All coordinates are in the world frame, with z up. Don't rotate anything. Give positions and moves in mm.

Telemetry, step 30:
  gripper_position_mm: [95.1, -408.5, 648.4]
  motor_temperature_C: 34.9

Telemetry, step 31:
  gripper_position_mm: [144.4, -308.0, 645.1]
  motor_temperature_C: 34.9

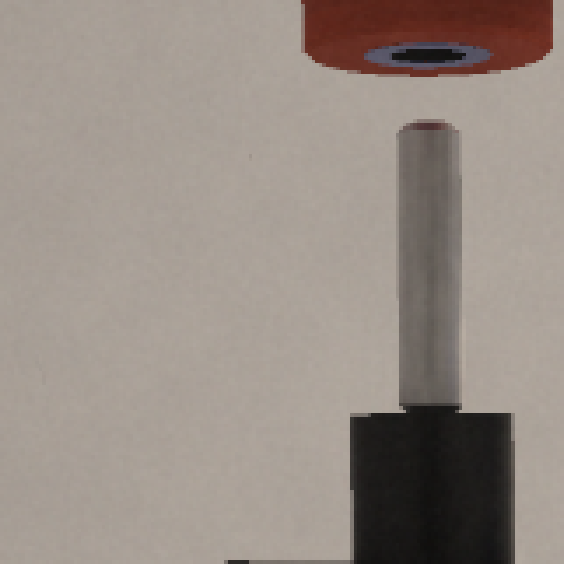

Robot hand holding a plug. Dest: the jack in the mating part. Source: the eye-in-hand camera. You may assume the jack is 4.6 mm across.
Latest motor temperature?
34.9 C
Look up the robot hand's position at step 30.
[95.1, -408.5, 648.4]
